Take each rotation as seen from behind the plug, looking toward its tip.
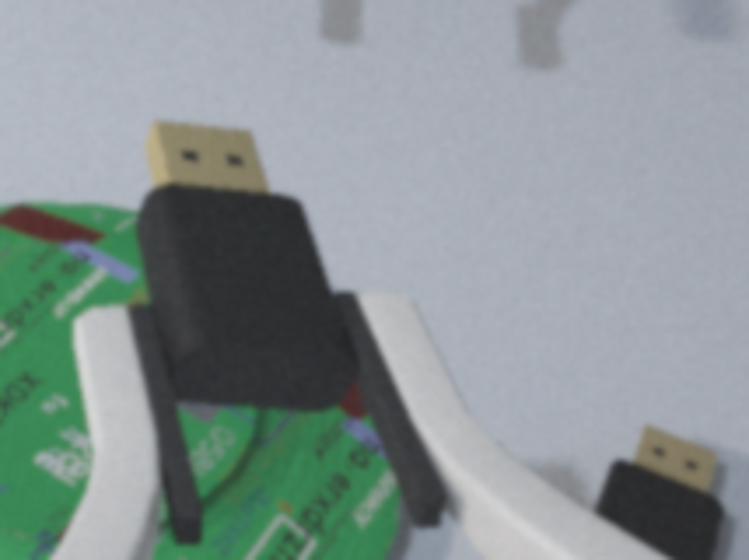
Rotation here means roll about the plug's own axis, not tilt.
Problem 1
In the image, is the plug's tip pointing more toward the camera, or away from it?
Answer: Away
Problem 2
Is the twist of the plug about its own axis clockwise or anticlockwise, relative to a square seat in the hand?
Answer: Clockwise
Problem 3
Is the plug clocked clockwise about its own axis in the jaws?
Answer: Yes
